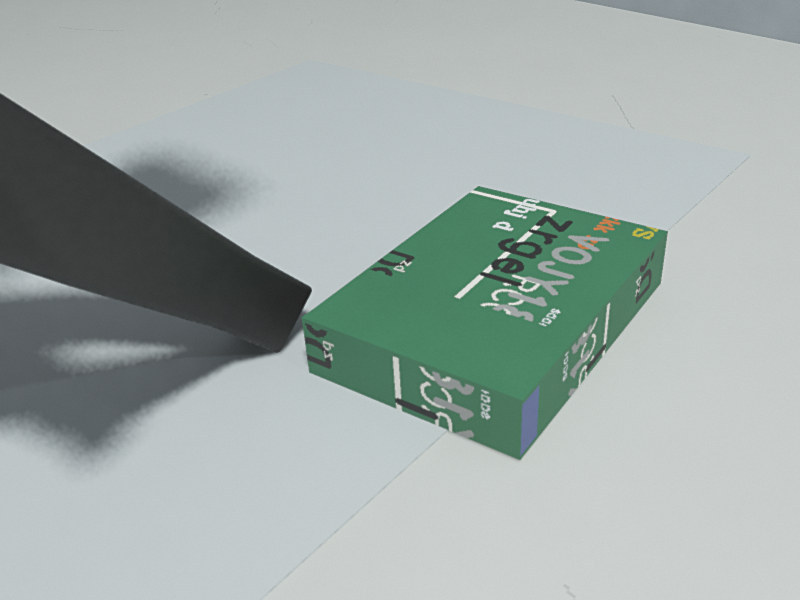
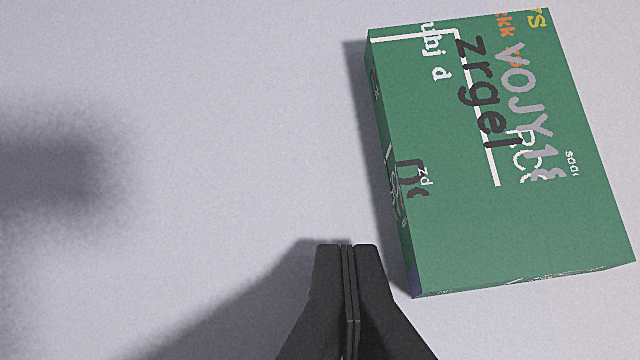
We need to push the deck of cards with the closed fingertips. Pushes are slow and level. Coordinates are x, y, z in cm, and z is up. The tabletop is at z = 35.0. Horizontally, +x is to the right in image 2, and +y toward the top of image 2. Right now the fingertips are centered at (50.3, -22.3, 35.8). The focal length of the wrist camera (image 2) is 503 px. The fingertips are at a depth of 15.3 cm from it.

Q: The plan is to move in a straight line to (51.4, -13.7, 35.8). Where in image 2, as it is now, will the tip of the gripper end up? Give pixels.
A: (372, 32)

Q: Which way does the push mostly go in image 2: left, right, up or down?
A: up

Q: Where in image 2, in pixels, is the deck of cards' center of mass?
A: (482, 146)

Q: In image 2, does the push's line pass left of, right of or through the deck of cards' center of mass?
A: Left of it

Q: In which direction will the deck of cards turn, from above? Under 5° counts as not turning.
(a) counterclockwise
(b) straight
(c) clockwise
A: c
